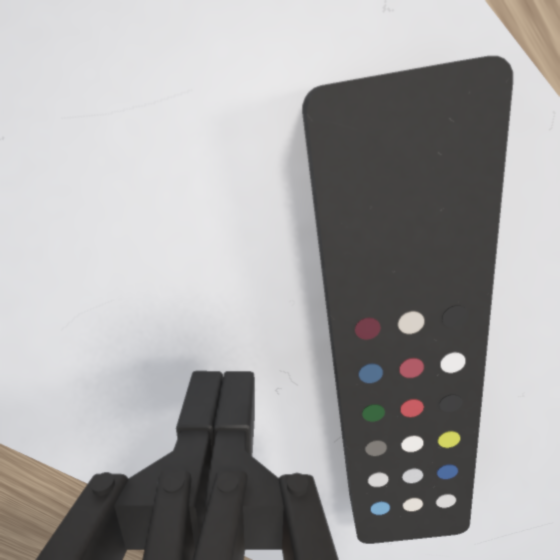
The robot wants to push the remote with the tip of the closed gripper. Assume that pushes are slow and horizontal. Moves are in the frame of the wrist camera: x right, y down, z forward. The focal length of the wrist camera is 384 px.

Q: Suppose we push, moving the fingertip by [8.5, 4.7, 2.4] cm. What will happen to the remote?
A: It slides, and turns counterclockwise by about 25° (seen from above).

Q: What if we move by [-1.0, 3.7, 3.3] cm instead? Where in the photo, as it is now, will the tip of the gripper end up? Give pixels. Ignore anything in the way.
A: [212, 461]

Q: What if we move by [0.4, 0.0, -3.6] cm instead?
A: [220, 441]

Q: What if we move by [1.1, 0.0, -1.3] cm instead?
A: [255, 406]
